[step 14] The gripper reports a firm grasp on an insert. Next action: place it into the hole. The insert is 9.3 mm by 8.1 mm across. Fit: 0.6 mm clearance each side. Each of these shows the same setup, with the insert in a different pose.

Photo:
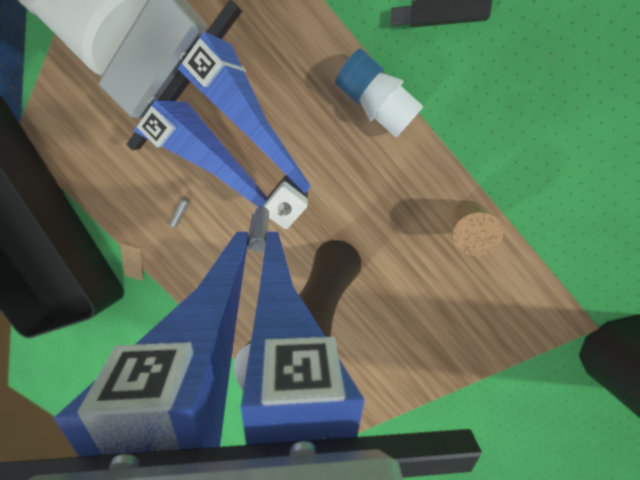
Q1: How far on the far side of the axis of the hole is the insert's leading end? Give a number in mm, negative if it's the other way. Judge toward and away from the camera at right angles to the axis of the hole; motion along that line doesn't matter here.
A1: -4.4
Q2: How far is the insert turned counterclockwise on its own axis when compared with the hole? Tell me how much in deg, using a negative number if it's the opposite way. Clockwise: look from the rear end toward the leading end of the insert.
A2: -35
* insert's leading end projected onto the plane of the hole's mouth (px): [267, 197]
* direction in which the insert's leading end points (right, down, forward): [-0.09, -0.51, 0.85]
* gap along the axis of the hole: 22.6 mm

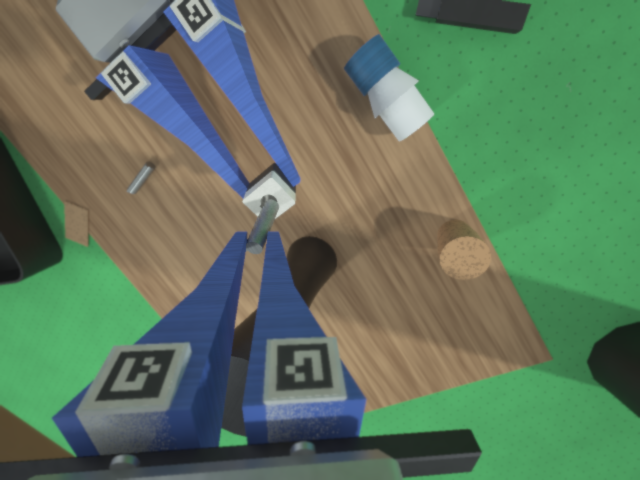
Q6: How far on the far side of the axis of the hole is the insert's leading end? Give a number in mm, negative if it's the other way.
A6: 0.1
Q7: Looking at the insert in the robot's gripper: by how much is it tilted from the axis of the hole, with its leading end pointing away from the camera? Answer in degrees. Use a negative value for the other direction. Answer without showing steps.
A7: -11
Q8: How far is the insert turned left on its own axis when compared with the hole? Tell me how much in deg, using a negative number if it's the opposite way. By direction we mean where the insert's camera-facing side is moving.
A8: -18
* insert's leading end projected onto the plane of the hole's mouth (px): [272, 202]
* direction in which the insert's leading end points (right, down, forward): [0.15, -0.67, 0.73]
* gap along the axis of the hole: 3.1 mm
